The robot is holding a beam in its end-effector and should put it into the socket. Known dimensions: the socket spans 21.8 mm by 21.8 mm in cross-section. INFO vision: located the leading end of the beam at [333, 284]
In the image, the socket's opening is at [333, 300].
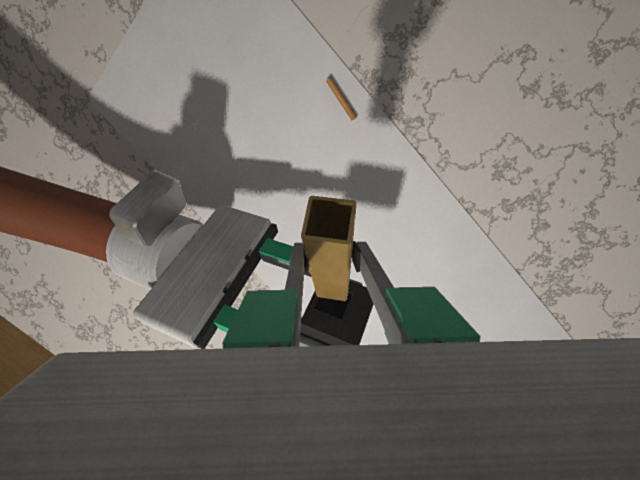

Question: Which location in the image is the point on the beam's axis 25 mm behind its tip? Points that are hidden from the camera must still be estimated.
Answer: [332, 271]

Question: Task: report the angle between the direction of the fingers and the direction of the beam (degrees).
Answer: 40

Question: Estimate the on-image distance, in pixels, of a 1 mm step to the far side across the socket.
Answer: 1.2

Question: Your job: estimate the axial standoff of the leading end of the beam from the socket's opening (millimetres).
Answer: 31.6

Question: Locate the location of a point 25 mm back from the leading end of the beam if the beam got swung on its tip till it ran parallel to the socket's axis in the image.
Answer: [334, 264]

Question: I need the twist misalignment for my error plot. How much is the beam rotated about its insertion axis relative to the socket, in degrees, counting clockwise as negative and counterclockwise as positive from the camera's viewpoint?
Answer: 13°

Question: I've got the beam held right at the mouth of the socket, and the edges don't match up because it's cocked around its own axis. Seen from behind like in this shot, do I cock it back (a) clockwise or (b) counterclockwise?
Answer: a

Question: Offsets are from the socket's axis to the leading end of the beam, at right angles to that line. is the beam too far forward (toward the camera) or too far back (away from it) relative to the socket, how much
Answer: too far forward, 2.5 mm

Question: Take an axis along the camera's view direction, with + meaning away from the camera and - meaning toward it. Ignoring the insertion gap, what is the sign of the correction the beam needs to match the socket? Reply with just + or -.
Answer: +

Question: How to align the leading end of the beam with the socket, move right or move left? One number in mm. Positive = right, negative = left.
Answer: 0.6

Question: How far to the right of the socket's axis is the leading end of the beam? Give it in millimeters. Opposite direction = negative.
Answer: -0.6

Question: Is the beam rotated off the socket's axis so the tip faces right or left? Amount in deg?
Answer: 2° right

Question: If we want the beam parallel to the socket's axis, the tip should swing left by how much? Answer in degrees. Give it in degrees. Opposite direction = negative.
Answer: 2

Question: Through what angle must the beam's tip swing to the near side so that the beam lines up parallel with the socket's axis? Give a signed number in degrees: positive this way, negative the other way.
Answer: 11

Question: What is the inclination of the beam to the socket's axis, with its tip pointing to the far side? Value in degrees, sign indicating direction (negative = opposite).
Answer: 11

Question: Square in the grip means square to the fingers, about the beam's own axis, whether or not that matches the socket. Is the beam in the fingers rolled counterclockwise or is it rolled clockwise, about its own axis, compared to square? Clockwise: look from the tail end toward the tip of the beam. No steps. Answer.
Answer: clockwise

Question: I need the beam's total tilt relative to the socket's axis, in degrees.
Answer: 11
